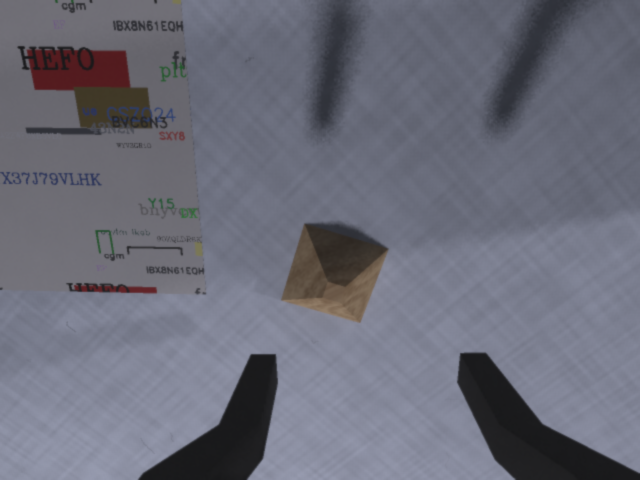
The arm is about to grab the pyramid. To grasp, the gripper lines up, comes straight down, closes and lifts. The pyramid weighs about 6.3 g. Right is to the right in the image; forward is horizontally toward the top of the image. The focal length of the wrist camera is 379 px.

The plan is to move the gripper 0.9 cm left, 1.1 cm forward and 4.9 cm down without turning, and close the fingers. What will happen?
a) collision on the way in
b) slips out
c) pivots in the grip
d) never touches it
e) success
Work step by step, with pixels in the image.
Open fingertips: (269, 272) and (400, 270)
Their height above the table: 1.1 cm
Way in: clear.
The fingers overlap it by 0.6 cm from their tips.
They meet a corner or a slope.
That's too steep for friction to hold.
Answer: b
